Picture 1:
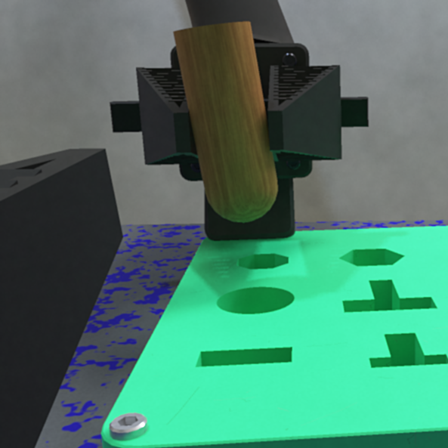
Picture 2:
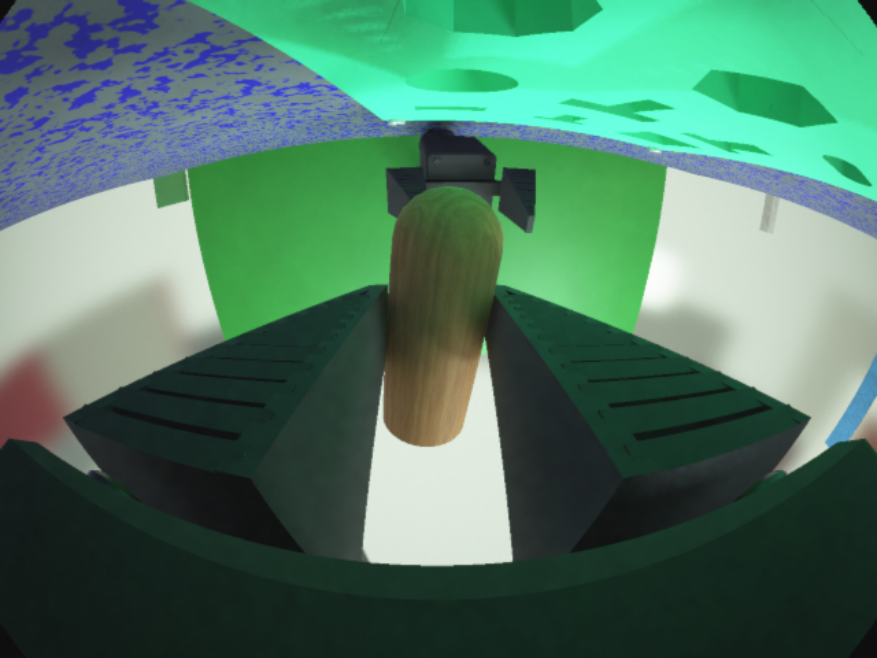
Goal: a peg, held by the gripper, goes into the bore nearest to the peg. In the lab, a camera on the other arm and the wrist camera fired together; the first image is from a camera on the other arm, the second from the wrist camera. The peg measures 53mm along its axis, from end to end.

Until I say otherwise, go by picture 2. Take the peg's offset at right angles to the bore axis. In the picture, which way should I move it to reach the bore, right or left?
right
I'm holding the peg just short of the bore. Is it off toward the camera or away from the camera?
It's off toward the camera.
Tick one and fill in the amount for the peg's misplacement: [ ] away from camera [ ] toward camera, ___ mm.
Toward camera, 8.7 mm
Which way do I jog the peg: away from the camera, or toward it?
away
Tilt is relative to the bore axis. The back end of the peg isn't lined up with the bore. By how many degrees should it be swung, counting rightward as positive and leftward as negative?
+7.0°
